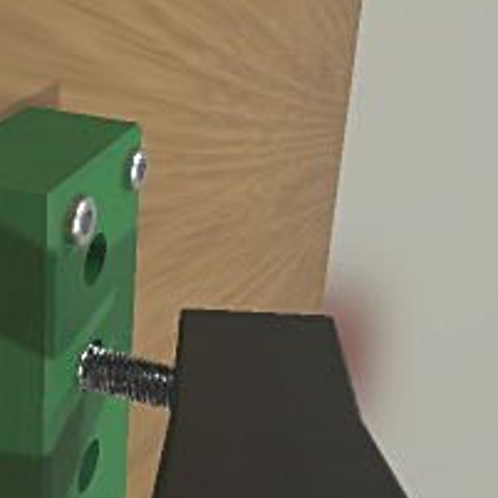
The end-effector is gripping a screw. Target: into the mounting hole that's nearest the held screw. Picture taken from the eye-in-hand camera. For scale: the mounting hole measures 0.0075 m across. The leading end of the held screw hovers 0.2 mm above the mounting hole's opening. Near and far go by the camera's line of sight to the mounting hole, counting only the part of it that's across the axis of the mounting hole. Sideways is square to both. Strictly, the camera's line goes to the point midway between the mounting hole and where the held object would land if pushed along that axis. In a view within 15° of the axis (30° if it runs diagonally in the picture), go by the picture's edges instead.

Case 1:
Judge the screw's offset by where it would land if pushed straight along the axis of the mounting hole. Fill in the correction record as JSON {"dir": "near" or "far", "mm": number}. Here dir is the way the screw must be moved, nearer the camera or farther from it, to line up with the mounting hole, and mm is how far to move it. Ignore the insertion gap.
{"dir": "far", "mm": 3.4}
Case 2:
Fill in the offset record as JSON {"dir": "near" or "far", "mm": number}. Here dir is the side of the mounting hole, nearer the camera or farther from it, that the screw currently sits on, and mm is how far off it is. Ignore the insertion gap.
{"dir": "near", "mm": 3.4}
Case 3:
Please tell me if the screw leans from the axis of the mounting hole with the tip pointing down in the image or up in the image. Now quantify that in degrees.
0°
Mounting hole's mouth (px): [92, 365]
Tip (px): [84, 366]
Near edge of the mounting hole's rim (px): [83, 363]
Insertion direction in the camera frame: [-0.96, -0.12, 0.25]
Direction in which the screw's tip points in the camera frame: [-0.96, -0.12, 0.25]
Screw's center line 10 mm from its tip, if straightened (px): [151, 382]
